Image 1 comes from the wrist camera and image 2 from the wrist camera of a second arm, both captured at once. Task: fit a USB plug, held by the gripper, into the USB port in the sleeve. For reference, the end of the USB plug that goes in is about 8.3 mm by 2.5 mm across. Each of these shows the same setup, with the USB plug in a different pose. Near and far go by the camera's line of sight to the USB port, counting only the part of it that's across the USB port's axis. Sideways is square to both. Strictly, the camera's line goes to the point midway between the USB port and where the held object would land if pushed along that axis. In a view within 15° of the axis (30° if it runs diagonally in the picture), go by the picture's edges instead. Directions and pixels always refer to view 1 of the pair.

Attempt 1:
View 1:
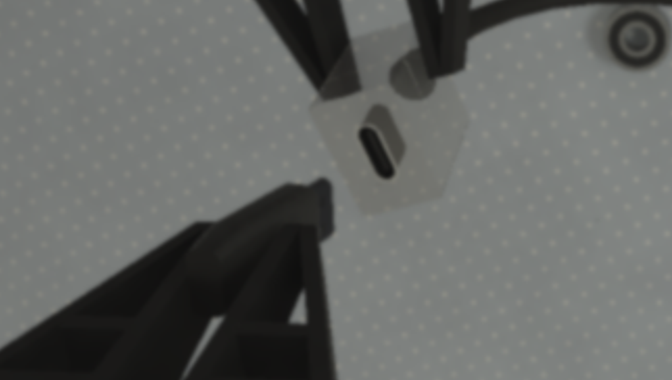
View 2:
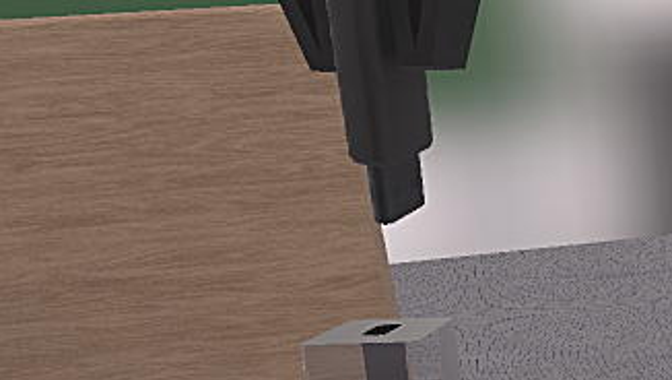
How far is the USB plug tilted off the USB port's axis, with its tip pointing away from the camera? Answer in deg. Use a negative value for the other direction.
8
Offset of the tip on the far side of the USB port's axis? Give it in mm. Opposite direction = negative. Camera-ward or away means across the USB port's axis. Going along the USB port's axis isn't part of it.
2.6
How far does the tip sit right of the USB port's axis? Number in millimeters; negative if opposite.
-2.9
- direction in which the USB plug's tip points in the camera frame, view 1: [0.20, -0.33, 0.92]

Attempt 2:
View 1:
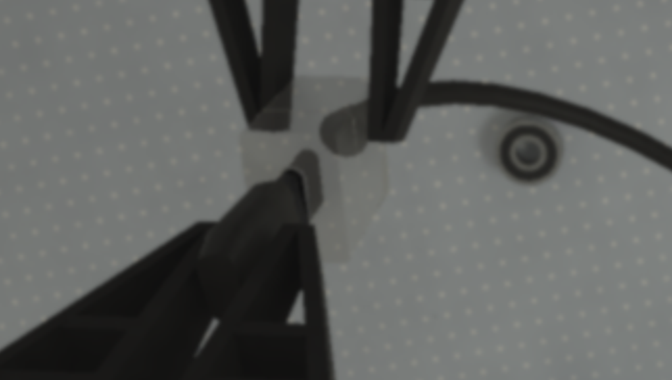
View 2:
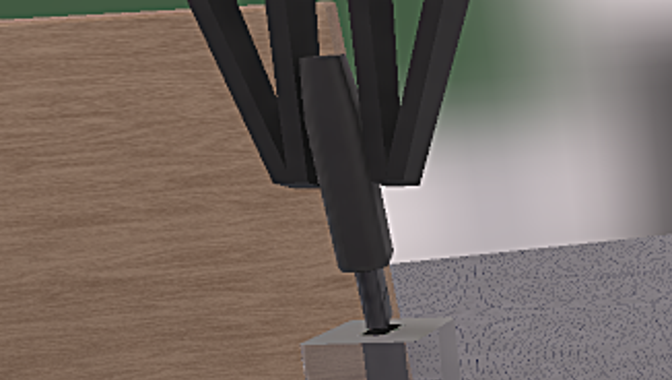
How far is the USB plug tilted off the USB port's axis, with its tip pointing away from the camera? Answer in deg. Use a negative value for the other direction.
6
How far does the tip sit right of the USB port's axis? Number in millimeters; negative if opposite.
0.1
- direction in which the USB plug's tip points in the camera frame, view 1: [-0.01, -0.36, 0.93]

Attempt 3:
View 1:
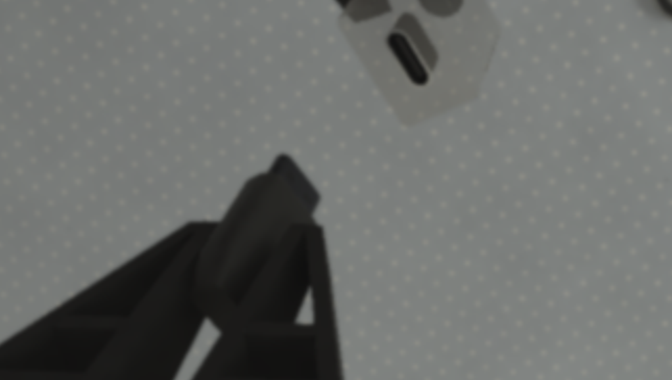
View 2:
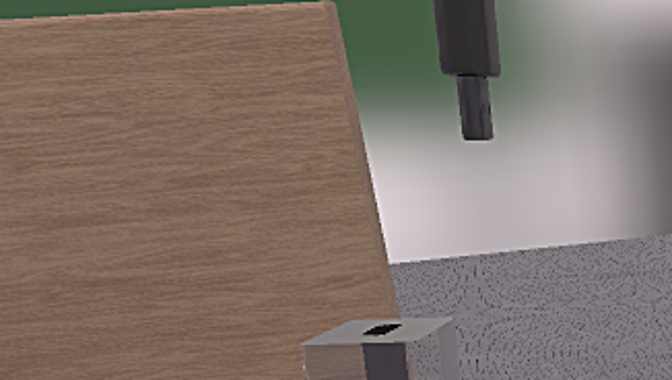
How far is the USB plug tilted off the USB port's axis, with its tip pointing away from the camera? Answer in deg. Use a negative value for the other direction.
0
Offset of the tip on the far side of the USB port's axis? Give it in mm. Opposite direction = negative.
12.1
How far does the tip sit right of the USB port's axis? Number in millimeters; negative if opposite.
-5.3
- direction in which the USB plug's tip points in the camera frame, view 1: [0.05, -0.56, 0.83]

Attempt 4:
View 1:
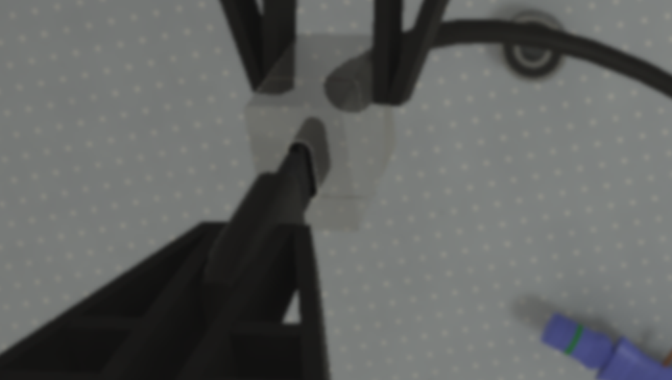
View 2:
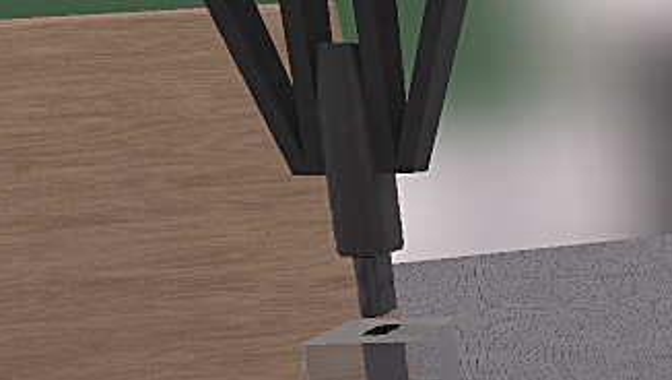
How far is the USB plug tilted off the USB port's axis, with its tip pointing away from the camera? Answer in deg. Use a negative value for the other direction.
0
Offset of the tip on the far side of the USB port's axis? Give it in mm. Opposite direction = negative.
0.0
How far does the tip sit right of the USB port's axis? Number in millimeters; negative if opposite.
0.0
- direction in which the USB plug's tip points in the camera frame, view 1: [0.05, -0.56, 0.83]
